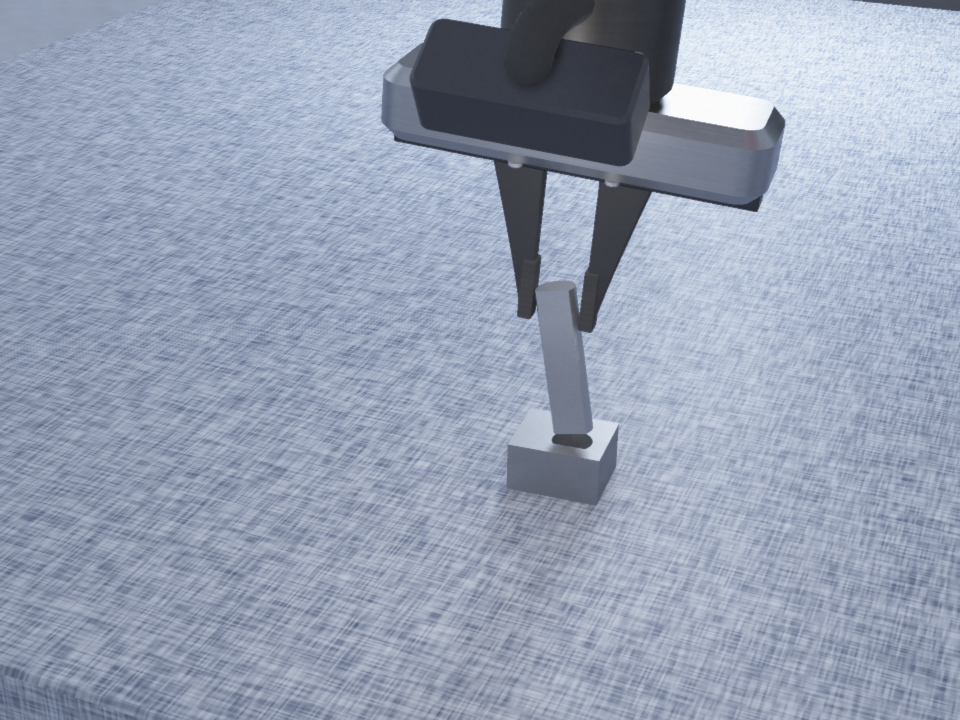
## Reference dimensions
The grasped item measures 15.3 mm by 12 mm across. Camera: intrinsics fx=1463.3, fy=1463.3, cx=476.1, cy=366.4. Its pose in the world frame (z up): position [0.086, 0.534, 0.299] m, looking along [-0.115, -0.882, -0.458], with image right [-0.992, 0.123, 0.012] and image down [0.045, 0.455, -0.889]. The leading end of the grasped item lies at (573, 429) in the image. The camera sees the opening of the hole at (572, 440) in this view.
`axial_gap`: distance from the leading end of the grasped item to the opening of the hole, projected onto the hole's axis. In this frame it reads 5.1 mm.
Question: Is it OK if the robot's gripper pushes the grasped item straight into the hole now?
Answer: No. Swing the grasped item's tail end 9 degrees right and 6 degrees towards the camera, pivoting on its tip. Then slide it straight in.

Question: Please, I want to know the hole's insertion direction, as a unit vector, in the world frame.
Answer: [0.00, 0.00, -1.00]

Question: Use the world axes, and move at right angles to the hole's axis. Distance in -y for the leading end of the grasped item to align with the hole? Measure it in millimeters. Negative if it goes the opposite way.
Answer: 0.1

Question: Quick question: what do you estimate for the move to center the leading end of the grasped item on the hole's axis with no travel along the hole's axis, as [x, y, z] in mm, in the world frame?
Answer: [0.2, -0.1, 0.0]

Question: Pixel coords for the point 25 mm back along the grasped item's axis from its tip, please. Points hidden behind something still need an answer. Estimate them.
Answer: (565, 367)

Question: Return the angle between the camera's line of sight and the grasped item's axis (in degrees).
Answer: 67 degrees

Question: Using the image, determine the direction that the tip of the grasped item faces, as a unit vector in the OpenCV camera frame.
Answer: [0.14, 0.93, 0.34]

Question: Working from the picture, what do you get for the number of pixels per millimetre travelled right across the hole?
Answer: 2.6

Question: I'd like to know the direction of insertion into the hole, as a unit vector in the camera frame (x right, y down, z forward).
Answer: [-0.01, 0.89, 0.46]

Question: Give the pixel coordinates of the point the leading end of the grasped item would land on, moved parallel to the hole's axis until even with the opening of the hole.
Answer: (572, 440)
